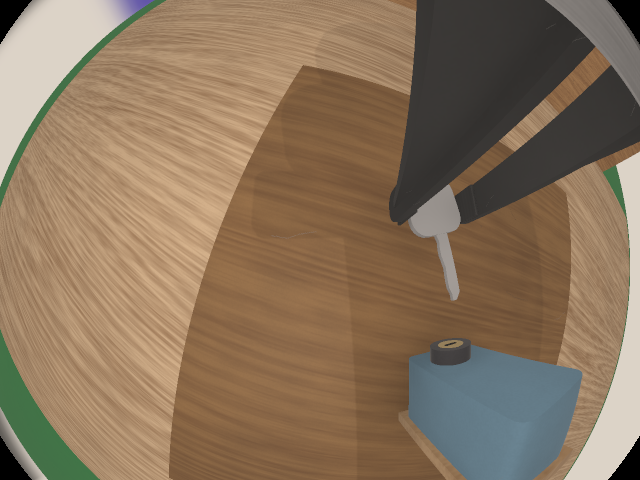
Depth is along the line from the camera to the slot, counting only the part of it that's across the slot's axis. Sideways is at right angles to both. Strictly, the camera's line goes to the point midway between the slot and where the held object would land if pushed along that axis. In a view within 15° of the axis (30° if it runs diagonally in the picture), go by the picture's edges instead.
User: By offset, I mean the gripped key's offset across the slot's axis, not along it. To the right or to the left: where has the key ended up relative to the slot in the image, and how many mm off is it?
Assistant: To the right, 2.4 mm

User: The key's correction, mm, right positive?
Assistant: -2.4 mm

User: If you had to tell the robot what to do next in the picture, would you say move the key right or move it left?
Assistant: I'd say move it left.

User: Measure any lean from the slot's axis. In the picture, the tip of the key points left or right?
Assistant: right

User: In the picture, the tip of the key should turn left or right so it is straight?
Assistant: left

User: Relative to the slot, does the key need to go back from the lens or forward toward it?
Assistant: Back from the lens, 4.2 mm.

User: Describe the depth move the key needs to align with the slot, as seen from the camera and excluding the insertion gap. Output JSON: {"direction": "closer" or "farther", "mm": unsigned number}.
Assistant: {"direction": "farther", "mm": 4.2}

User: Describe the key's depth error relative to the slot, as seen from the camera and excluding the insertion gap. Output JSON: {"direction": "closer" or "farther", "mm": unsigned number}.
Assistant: {"direction": "closer", "mm": 4.2}
